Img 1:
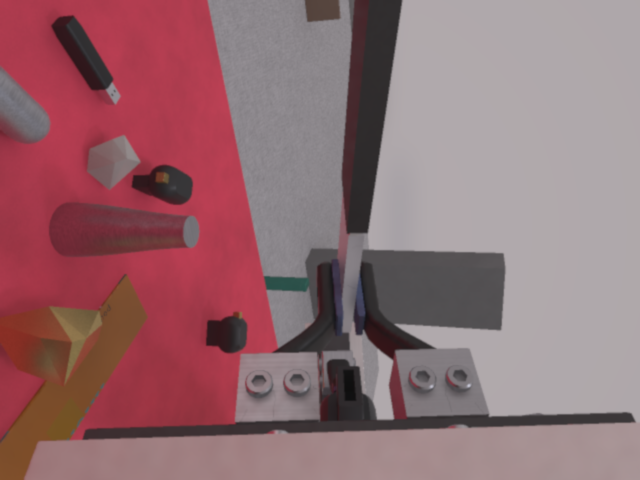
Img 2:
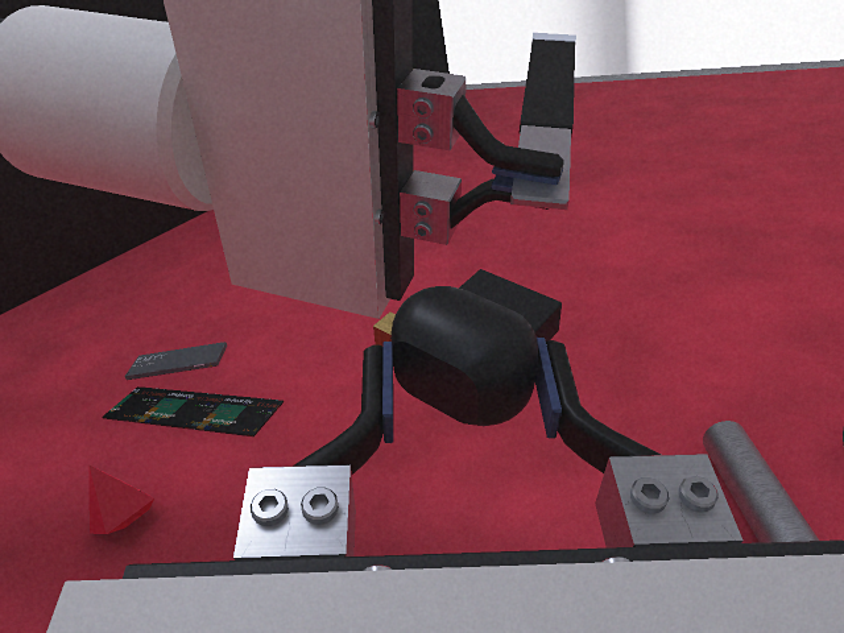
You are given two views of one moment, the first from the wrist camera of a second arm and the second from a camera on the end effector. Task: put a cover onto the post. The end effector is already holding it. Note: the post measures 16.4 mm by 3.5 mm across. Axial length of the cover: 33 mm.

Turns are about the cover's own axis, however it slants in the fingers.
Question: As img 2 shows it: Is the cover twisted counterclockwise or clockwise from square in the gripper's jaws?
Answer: Counterclockwise
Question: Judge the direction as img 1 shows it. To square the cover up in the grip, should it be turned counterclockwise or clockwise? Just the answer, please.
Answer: Counterclockwise
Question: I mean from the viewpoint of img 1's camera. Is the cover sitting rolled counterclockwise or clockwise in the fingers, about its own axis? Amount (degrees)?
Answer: Clockwise, 2.5°
